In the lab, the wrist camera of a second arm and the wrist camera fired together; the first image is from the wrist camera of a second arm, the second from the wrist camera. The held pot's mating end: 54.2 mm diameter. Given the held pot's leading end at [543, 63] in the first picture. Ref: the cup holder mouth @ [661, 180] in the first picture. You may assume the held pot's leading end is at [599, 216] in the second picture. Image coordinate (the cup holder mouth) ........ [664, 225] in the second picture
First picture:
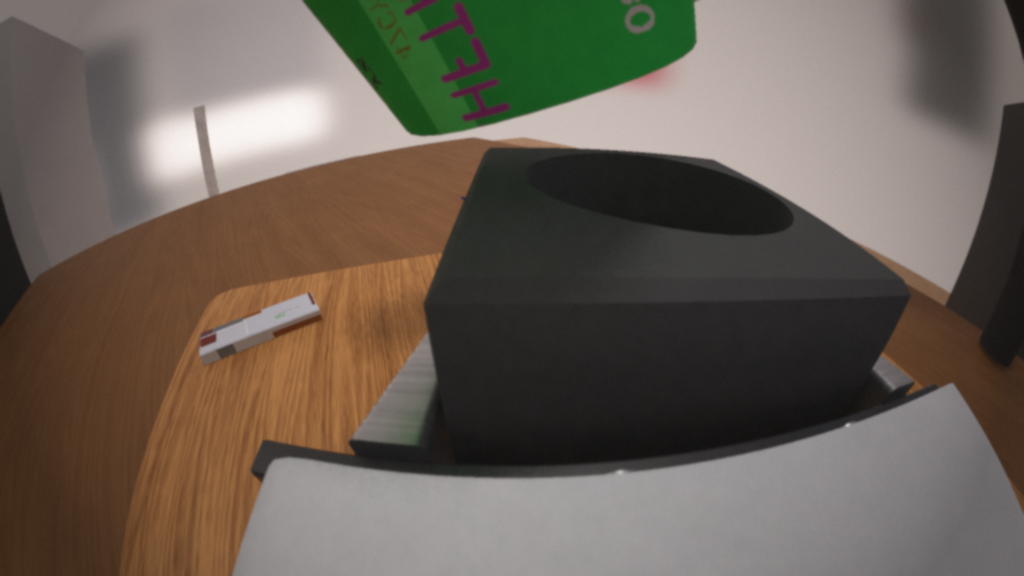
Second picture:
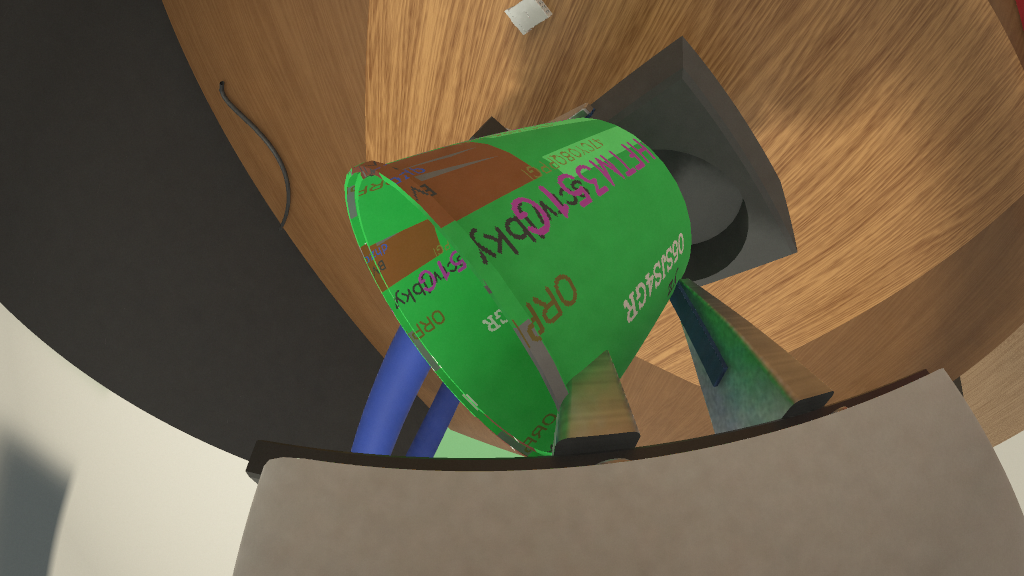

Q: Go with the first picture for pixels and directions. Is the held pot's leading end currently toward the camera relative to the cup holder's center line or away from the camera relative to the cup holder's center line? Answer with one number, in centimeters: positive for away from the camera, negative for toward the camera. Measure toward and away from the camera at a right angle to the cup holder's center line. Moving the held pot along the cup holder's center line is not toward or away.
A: -0.76
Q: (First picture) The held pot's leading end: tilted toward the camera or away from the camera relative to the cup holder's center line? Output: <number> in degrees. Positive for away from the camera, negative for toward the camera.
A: 19
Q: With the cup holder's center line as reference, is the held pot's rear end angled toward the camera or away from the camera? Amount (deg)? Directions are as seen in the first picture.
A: toward, 19°
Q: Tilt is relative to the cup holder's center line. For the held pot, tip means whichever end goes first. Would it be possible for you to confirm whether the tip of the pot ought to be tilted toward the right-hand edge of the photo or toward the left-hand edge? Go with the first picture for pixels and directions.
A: It ought to be tilted toward the left-hand edge.
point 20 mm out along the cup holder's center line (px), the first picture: [670, 84]
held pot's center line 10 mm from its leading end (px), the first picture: [523, 13]
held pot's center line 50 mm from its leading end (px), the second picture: [447, 325]
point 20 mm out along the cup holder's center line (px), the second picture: [658, 267]
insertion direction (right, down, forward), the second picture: [0.38, -0.75, 0.55]
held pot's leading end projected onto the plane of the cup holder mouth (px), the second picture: [614, 173]
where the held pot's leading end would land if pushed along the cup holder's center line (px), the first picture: [542, 177]
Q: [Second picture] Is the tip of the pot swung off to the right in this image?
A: Yes.
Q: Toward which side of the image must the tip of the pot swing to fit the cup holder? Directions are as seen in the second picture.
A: Left
